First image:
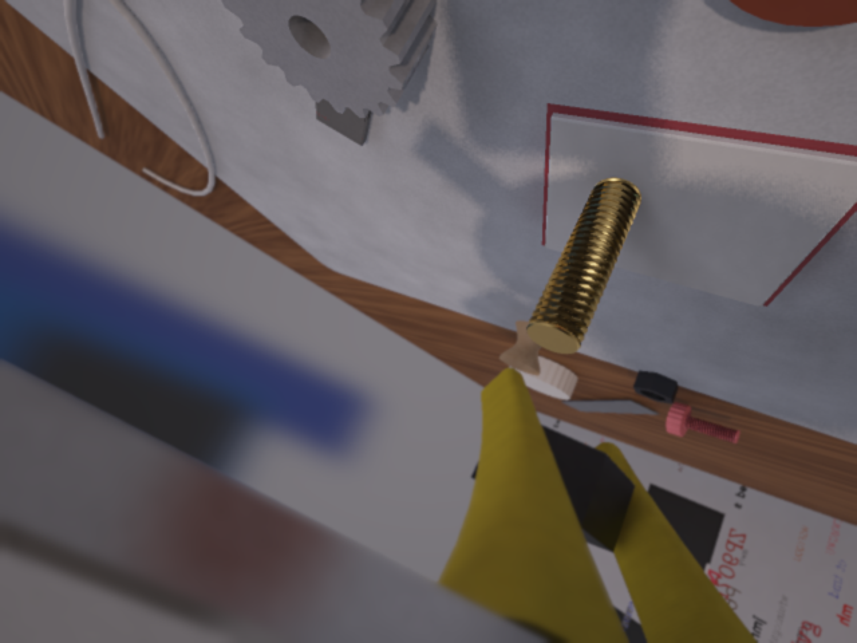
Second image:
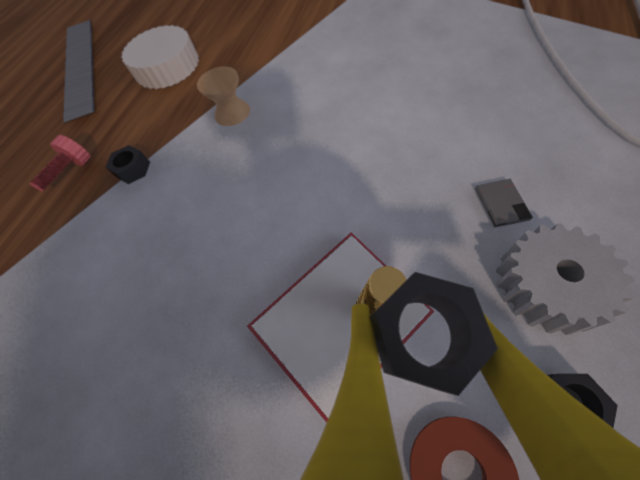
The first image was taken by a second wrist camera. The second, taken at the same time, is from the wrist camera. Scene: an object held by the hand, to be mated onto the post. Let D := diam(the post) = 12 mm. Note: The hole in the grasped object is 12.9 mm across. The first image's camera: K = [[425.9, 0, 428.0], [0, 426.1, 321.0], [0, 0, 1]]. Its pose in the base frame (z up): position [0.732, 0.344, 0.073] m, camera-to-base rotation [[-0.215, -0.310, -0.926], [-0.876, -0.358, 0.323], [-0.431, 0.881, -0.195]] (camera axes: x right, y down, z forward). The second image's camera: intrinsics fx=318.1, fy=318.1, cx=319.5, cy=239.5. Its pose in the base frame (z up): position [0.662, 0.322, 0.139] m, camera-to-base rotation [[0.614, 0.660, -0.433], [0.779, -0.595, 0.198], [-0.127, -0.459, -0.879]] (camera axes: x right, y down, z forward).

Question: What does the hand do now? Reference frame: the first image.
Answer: Move the object 9 mm left and 13 mm away from the camera. Then guide it straight on.
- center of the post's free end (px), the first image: (551, 339)
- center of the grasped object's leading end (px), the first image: (562, 450)
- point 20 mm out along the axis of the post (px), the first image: (513, 425)
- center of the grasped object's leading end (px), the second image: (419, 333)
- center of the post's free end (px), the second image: (388, 284)
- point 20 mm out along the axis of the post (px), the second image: (404, 266)
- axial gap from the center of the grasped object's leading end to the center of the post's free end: 23 mm
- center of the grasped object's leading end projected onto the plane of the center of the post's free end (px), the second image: (396, 340)
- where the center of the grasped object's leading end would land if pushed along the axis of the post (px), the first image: (610, 329)
